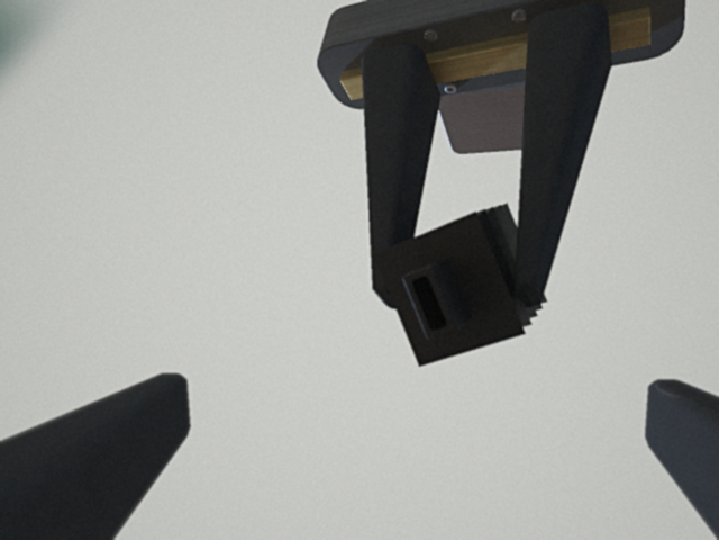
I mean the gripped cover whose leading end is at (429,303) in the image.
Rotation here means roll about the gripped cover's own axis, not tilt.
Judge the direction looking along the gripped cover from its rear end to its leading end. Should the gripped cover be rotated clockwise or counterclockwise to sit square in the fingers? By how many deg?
18° counterclockwise

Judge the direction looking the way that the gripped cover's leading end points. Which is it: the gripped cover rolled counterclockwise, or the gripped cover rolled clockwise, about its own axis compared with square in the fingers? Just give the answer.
clockwise

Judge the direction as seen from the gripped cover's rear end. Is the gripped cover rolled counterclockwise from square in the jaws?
no

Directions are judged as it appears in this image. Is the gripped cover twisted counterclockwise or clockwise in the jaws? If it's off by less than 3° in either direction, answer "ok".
counterclockwise
